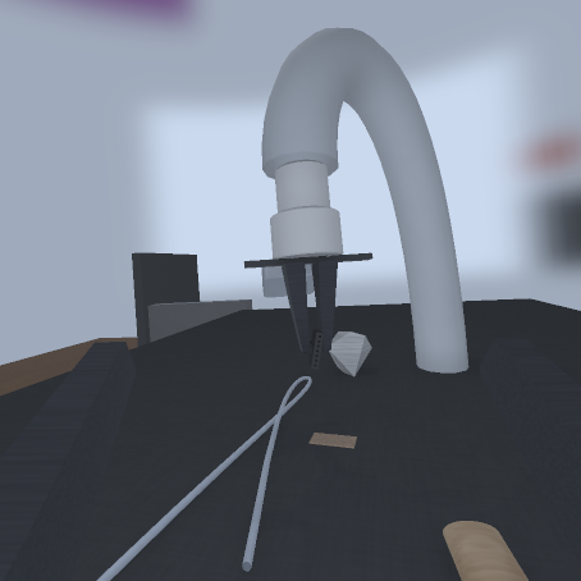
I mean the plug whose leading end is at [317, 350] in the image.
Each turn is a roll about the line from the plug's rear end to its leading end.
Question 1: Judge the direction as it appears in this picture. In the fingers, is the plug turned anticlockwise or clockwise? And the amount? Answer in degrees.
14 deg clockwise
